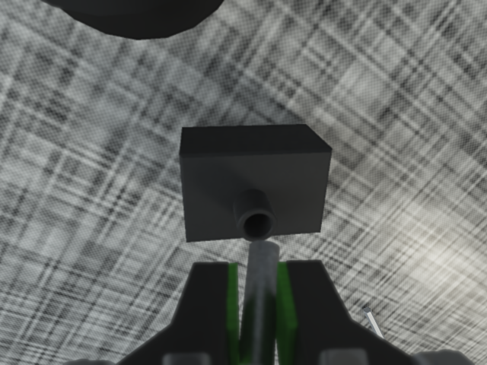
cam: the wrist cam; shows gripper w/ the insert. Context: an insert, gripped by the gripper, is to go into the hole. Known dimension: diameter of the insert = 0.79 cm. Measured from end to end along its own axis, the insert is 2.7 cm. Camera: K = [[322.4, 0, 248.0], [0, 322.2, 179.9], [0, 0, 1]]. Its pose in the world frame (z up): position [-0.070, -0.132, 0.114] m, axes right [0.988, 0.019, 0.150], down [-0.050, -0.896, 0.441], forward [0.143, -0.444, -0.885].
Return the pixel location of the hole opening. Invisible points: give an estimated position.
(258, 226)
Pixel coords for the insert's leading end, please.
(264, 247)
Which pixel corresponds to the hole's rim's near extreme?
(254, 214)
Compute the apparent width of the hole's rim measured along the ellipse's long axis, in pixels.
29 px
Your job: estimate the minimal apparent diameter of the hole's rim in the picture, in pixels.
23 px
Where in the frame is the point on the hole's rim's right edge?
(271, 222)
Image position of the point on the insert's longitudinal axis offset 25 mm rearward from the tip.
(256, 355)
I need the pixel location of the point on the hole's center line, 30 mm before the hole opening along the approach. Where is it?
(284, 310)
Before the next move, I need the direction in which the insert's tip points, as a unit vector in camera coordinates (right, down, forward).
[0.10, -0.80, 0.59]
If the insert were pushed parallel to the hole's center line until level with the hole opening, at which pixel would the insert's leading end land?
(258, 226)
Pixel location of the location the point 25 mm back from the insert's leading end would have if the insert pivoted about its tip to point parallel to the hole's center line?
(290, 329)
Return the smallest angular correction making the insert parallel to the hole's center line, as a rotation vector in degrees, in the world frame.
[-28, 13, 0]
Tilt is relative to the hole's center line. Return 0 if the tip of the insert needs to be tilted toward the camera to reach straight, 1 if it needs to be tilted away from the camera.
1
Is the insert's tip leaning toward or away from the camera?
It's leaning toward the camera.
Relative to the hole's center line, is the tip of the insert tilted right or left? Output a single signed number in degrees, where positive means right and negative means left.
19.9
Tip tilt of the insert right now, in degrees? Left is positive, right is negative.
-19.9°
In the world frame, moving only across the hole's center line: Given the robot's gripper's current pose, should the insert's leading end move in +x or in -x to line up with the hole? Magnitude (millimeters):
0 mm
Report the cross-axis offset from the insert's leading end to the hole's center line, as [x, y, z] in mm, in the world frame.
[0.0, 0.1, 0.0]
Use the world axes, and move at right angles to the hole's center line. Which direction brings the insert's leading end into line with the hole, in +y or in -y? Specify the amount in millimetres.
0 mm
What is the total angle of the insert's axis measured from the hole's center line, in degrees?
30.9 degrees
